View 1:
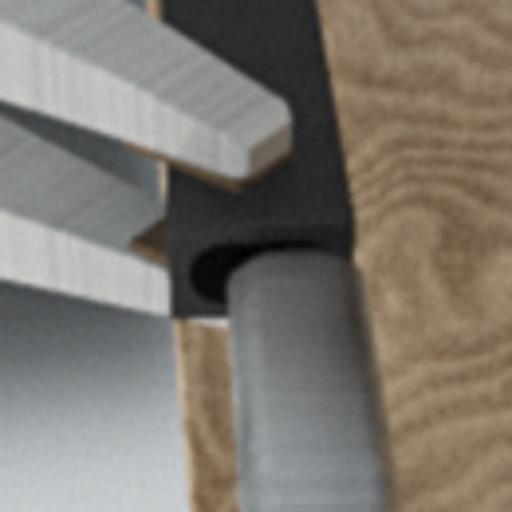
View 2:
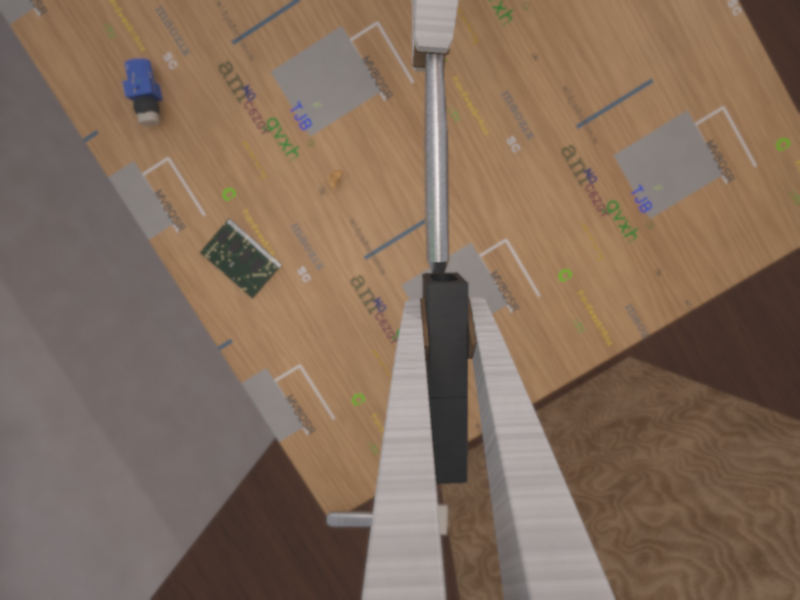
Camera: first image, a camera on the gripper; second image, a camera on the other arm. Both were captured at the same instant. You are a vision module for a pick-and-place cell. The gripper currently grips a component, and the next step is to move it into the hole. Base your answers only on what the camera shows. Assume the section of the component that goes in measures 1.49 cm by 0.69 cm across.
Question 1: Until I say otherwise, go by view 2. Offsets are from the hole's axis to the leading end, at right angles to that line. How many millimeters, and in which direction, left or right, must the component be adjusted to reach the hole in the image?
2.0 mm, right
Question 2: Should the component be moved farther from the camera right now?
No
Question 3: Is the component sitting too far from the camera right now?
Yes
